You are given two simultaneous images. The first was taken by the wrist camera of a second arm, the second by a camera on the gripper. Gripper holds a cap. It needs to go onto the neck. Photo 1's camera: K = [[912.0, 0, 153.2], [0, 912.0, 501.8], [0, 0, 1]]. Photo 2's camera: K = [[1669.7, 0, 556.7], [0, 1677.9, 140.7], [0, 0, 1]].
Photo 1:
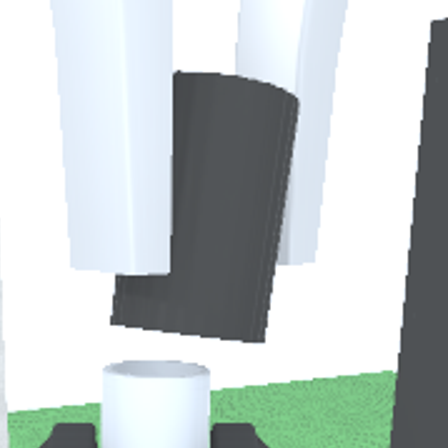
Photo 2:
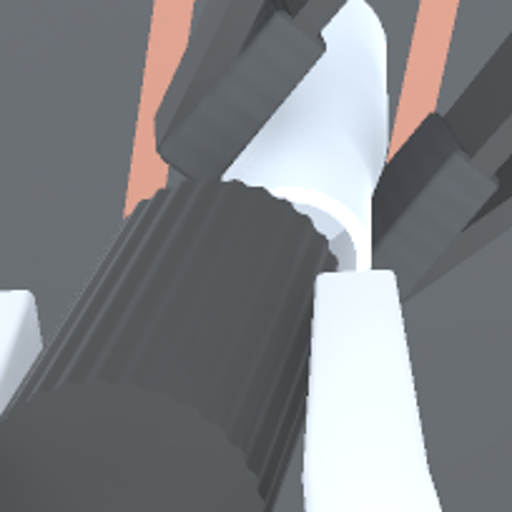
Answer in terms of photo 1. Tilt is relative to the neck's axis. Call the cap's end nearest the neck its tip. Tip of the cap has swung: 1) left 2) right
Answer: 1
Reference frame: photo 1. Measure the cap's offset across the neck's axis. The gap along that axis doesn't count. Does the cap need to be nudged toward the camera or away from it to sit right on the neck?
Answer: Toward it
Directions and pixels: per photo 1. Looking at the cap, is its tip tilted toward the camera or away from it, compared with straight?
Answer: toward
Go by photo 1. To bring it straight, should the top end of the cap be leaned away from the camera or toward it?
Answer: Lean it 7 degrees toward the camera.
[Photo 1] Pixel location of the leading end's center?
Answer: [187, 334]
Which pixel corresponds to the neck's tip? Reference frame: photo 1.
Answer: [156, 368]
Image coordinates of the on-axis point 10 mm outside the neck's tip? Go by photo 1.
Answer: [157, 289]
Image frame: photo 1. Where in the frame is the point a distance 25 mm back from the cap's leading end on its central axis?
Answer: [212, 136]
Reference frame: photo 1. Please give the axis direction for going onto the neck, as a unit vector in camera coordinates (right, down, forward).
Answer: [-0.01, 0.95, 0.32]
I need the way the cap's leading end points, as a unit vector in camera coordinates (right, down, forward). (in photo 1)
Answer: [-0.12, 0.97, 0.20]
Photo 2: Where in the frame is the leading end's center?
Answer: [226, 283]
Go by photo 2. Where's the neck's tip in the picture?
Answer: [290, 261]
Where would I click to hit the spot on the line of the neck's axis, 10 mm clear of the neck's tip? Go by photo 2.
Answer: [285, 319]
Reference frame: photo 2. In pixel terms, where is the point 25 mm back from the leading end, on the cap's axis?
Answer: [141, 460]
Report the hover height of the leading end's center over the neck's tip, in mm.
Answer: 3.9 mm
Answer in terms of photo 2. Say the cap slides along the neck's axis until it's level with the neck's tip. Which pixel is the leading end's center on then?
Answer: [230, 261]
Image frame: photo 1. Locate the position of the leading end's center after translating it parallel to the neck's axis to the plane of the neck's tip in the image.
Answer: [186, 364]
